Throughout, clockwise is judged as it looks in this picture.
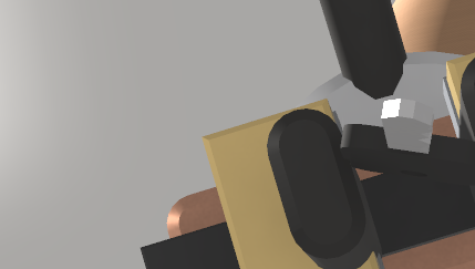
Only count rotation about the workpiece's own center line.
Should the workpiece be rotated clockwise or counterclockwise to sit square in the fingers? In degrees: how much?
25.8° counterclockwise

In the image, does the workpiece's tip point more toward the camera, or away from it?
toward
